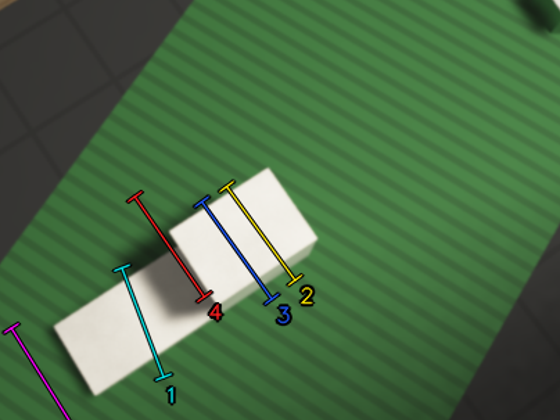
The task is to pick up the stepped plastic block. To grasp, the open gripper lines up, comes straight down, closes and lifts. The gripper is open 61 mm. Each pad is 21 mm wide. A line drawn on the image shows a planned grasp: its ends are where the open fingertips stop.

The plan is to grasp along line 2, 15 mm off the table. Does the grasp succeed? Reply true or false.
true
